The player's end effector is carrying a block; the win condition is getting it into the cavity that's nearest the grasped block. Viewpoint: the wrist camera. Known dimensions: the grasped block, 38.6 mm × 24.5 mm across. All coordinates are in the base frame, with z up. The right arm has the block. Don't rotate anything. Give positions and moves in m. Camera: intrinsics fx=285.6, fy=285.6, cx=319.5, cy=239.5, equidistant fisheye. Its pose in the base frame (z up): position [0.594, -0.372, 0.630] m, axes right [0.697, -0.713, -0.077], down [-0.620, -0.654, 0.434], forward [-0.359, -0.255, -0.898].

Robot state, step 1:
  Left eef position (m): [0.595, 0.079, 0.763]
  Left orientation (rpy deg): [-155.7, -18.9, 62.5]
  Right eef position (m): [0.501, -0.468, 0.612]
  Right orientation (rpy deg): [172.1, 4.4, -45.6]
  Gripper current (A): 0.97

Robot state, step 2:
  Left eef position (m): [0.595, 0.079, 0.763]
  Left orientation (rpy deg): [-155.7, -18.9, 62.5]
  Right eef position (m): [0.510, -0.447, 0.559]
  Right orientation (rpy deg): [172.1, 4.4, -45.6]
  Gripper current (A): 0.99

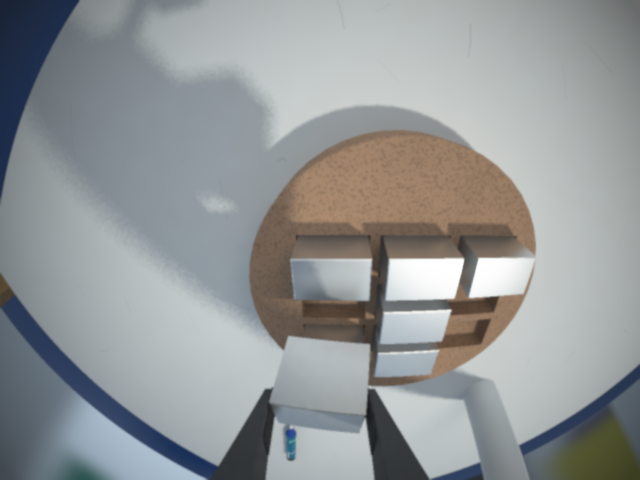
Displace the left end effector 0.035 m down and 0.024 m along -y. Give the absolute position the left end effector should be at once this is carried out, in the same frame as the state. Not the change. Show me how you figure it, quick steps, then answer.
Now at [0.595, 0.079, 0.763]
Move by [0.000, -0.024, -0.035]
x: 0.595 + 0.000 = 0.595
y: 0.079 - 0.024 = 0.055
z: 0.763 - 0.035 = 0.728
Answer: [0.595, 0.055, 0.728]
